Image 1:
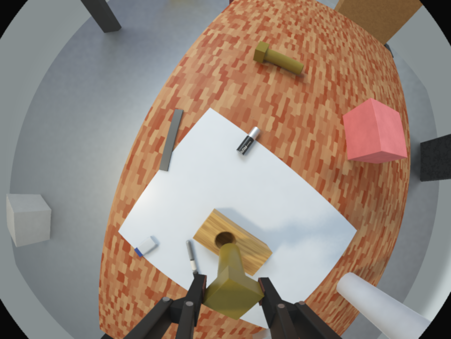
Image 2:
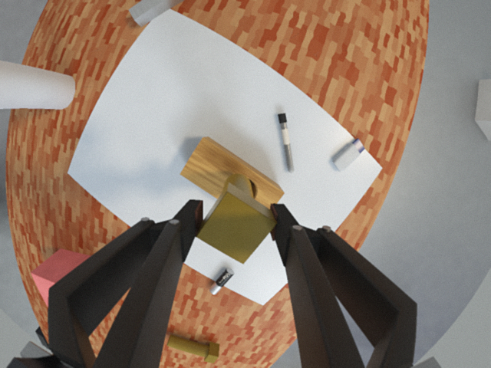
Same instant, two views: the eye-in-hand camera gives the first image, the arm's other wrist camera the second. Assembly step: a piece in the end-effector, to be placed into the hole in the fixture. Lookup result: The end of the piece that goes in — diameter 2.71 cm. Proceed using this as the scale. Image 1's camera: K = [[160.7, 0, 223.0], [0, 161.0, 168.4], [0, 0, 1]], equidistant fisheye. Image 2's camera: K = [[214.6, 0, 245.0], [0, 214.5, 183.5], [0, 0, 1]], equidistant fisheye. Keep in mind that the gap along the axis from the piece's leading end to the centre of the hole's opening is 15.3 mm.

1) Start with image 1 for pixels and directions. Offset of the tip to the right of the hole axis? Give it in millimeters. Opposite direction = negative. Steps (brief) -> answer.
Tip at (229, 251), hole at (225, 241)
Gap along the axis ≈ 15.3 mm
Pushed straight in, it lands at (229, 247)
Its miss has a component of 3.5 px right
Scale that way ≈ 0.72 px/mm
Offset = 3.5 / 0.72 = 4.9 mm
=> 4.9

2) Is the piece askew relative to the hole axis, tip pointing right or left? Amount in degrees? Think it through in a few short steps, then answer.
Tip at (229, 251)
50 mm back along its center line: (230, 270)
If it were straight, that would be at (230, 270)
The difference has a component of 0.0 px left
At about 0.98 px/mm, that's 0.0 / 0.98 = 0.0 mm
Its back end leans asin(0.0 / 50) = 0° that way
=> 0°

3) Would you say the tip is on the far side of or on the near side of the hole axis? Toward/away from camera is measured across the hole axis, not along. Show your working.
Image 1: tip at (229, 251), hole at (225, 241)
Image 2: tip at (237, 186), hole at (242, 190)
Let g be the gap along the axis, d the offset away from image 1's camera, and s the offset to the right in image 1
s ≈ 4.9 mm
In image 1 it looks 13.9 mm out along the axis: 0.34 g + 0.94 d - 0.03 s = 13.9
In image 2 it looks -4.8 mm out along the axis: 0.27 g - 0.96 d + 0.03 s = -4.8
Solving: g = 15.2 mm, d = 9.4 mm
=> Far side

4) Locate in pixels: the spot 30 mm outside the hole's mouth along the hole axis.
(225, 250)

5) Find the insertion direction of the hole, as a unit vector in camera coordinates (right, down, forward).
[0.01, 0.10, 0.99]

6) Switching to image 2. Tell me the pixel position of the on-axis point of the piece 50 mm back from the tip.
(236, 202)

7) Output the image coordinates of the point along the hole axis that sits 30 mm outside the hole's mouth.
(243, 199)

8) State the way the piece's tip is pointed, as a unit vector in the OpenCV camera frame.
[-0.02, -0.24, 0.97]

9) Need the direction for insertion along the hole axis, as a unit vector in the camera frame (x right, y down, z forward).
[-0.02, -0.24, 0.97]

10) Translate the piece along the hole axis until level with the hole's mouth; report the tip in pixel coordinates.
(237, 182)

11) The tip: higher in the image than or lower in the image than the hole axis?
Higher

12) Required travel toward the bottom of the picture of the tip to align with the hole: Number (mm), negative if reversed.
9.0
